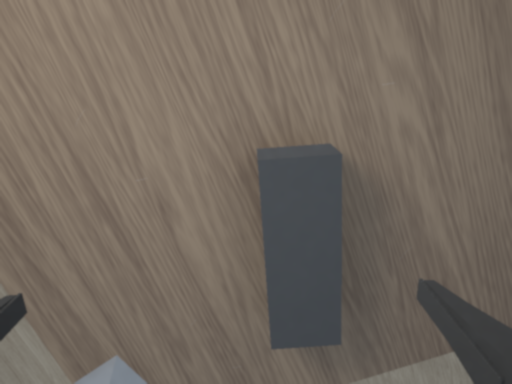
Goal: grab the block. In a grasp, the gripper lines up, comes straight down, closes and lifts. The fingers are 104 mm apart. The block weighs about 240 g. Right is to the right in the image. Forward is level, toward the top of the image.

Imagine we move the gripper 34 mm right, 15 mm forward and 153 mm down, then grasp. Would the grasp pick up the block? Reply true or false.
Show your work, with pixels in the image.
Open fingertips: [211, 142] and [369, 136]
Their height above the table: 16 mm
Way in: clear.
Between the pads: nothing. They close 4 mm to the side of it.
Answer: false
